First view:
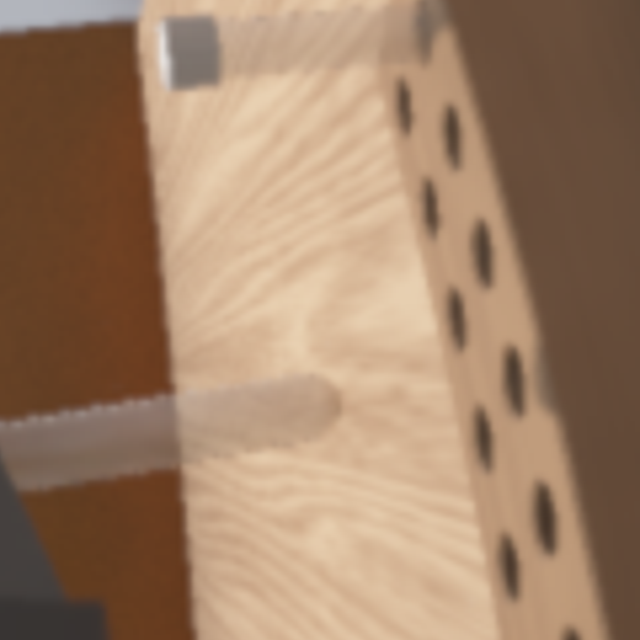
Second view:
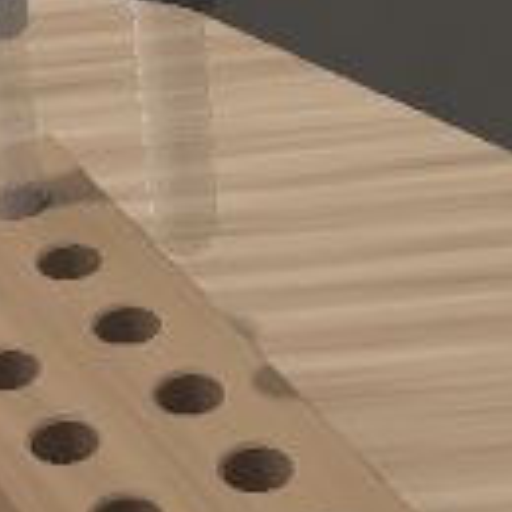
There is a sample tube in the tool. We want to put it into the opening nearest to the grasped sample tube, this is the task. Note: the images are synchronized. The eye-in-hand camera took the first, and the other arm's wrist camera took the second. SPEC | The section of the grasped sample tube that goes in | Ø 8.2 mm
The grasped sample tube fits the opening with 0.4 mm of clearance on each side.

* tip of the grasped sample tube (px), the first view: (339, 401)
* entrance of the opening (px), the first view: (512, 383)
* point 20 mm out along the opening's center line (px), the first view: (356, 401)
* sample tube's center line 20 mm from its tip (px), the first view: (176, 430)
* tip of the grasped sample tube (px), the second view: (186, 247)
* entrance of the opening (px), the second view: (190, 391)
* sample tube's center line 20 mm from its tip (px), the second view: (176, 118)
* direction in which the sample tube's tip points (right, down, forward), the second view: [0.09, 0.78, 0.62]
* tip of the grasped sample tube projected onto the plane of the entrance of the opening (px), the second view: (199, 388)
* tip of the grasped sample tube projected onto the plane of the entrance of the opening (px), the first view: (515, 380)

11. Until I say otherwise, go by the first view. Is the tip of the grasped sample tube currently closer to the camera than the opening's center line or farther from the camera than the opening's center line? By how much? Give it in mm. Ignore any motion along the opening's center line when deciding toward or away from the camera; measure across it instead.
1.3 mm closer

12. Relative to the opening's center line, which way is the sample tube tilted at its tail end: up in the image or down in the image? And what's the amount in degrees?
4° down

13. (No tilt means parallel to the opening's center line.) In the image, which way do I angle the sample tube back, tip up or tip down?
Tip down

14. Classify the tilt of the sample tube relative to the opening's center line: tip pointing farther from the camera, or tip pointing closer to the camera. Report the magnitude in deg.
1° farther
